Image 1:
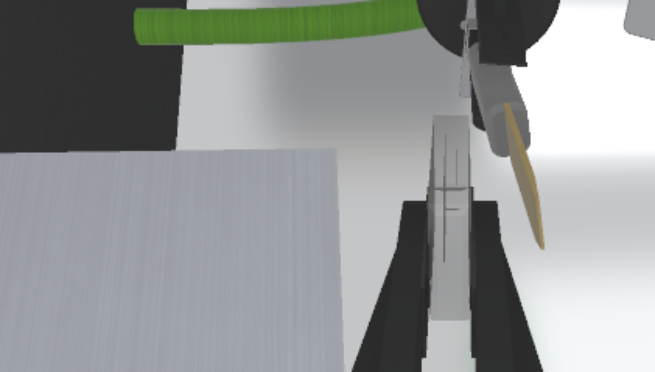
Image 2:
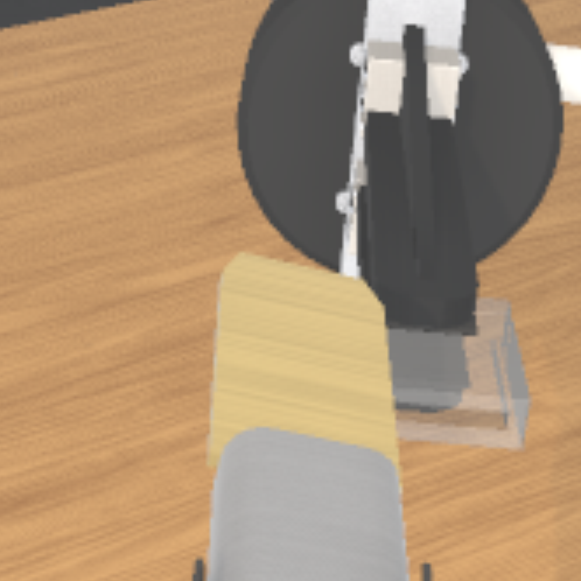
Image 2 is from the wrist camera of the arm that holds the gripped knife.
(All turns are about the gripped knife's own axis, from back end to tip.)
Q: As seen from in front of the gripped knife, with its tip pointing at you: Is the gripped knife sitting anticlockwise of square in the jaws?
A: Yes
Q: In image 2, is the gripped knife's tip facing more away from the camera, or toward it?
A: Away
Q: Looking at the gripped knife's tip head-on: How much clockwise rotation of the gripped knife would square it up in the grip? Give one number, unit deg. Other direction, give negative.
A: 14
